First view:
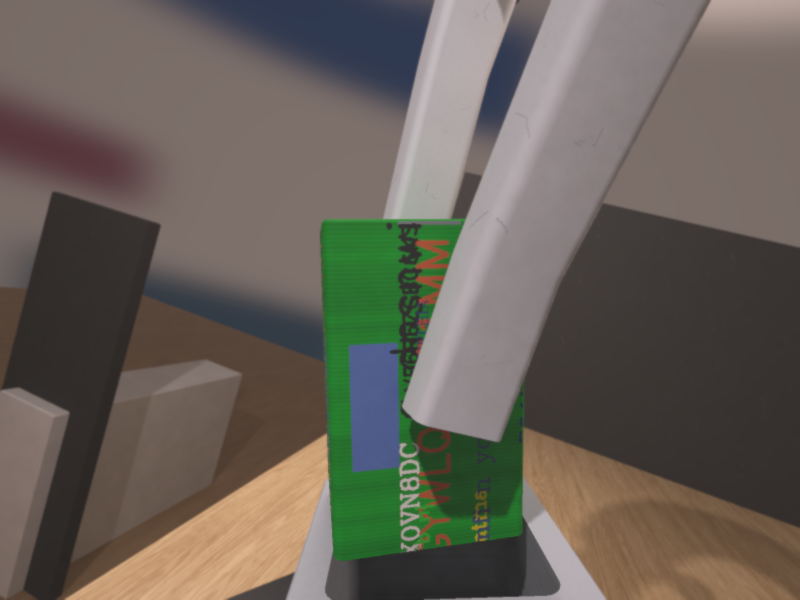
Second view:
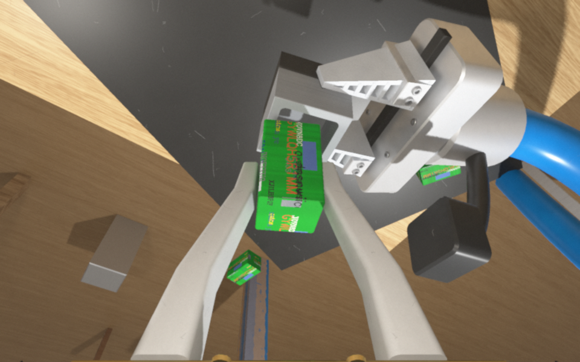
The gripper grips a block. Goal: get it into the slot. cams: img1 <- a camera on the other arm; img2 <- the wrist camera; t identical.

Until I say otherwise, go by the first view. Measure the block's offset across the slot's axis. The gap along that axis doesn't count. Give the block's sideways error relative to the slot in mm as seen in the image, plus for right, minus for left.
-4 mm
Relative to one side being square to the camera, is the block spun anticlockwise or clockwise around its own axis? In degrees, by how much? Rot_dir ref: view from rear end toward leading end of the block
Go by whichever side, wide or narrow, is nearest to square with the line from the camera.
12 deg anticlockwise
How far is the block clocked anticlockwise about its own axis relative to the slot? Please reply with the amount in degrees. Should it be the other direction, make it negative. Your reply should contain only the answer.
10
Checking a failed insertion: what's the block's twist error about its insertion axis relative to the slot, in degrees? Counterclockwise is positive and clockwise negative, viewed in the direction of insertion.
10°
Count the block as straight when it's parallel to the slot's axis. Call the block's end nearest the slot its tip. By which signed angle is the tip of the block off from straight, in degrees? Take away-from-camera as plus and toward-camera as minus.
+4°
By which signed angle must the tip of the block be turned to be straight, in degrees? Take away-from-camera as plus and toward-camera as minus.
-4°
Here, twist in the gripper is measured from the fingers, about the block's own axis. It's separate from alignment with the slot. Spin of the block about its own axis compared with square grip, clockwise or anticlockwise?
Clockwise
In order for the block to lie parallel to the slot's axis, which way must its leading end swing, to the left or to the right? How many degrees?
0 deg
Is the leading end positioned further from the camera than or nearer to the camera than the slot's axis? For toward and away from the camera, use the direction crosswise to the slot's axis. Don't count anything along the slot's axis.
Further
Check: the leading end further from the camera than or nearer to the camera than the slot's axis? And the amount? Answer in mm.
7 mm further
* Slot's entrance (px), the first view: [433, 530]
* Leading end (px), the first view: [412, 497]
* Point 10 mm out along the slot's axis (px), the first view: [432, 476]
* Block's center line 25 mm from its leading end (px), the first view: [410, 374]
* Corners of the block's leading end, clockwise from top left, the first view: [327, 467], [463, 453], [525, 536], [333, 564]
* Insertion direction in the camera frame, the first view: [0.02, 1.00, 0.04]
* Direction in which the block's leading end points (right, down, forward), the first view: [0.02, 0.99, 0.10]
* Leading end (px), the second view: [289, 140]
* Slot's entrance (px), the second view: [301, 136]
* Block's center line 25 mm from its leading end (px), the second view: [288, 173]
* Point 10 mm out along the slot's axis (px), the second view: [300, 148]
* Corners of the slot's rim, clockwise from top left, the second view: [281, 106], [340, 123], [318, 161], [266, 148]
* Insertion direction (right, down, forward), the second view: [0.07, -0.79, 0.61]
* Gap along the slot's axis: 3 mm
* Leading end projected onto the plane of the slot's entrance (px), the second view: [289, 137]
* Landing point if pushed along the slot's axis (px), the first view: [412, 511]
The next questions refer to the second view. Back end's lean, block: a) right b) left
a
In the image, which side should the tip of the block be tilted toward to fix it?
Right
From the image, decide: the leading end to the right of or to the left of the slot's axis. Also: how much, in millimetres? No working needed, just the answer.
7 mm left
